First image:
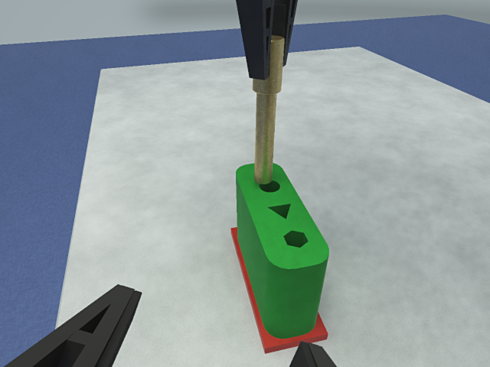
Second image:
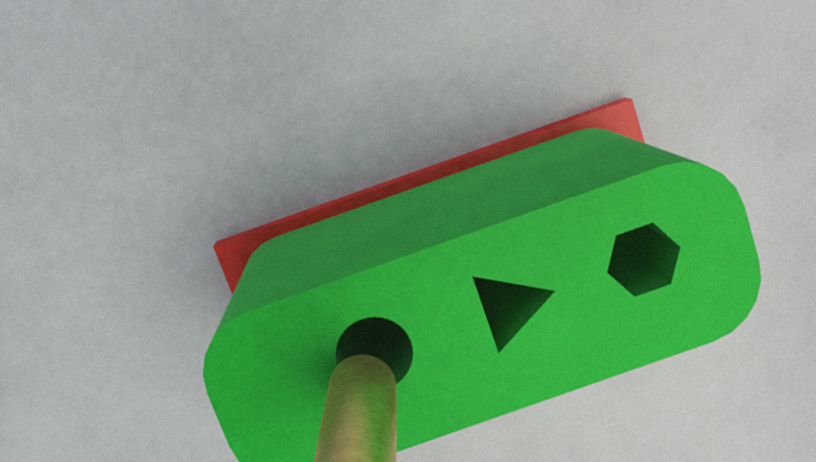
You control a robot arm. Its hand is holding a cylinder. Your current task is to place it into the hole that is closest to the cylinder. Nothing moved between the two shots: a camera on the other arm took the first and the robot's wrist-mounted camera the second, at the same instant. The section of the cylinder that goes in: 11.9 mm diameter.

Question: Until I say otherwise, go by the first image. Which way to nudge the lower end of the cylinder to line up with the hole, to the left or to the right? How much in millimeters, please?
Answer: right, 5 mm
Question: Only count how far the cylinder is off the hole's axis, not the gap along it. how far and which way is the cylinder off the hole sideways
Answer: 5 mm left
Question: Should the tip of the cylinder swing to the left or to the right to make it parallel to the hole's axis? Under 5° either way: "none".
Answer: none
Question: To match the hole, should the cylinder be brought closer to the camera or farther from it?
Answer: Closer
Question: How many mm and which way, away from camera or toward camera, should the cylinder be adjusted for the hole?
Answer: 2 mm toward the camera.
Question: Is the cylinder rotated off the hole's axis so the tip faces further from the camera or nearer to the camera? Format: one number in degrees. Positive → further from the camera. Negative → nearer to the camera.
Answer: -2.7
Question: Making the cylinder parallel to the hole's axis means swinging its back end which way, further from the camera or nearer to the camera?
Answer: nearer
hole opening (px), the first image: (269, 186)
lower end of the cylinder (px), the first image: (263, 179)
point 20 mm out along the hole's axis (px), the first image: (270, 160)
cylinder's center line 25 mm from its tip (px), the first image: (264, 145)
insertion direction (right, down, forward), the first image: [0.01, 0.82, 0.58]
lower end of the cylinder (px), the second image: (362, 386)
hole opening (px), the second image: (374, 354)
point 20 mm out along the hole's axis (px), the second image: (377, 396)
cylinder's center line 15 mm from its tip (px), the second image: (359, 420)
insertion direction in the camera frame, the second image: [-0.06, -0.20, 0.98]
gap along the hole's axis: 4 mm
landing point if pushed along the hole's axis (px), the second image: (362, 379)
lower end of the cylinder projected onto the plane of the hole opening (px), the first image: (262, 183)
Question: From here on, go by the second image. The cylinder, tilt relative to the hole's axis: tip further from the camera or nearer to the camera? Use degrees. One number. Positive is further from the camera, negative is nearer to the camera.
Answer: 0.7
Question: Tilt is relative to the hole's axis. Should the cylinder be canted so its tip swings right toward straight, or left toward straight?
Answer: Left
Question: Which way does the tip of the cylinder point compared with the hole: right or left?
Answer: Right
